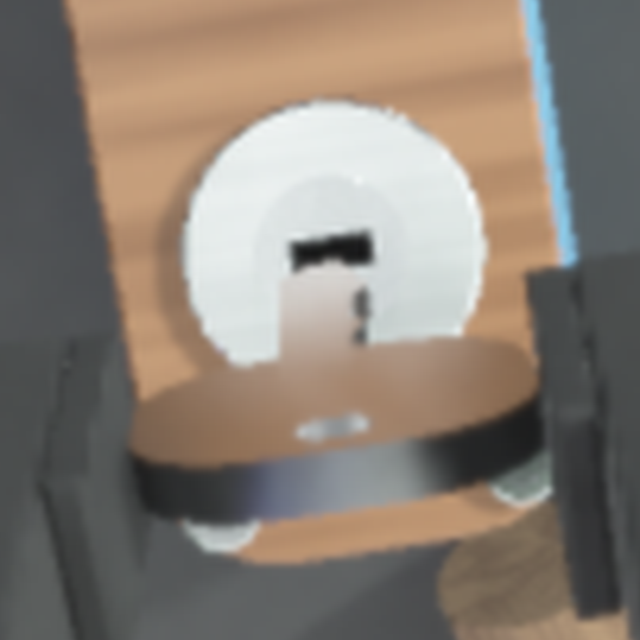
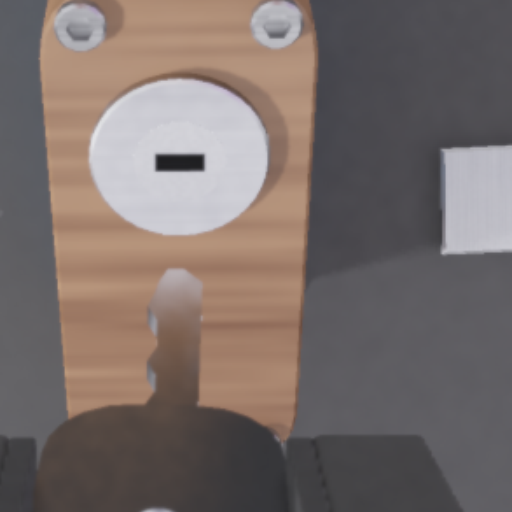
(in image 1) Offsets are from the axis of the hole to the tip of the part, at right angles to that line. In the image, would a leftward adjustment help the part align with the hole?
Yes

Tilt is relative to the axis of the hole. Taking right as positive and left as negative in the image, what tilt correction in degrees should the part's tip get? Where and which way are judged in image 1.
3°

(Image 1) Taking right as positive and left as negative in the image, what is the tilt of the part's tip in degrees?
-3°

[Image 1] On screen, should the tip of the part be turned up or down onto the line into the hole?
down

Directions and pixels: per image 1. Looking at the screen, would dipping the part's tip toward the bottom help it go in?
Yes

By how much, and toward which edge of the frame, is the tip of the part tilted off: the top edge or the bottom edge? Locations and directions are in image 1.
7° toward the top edge
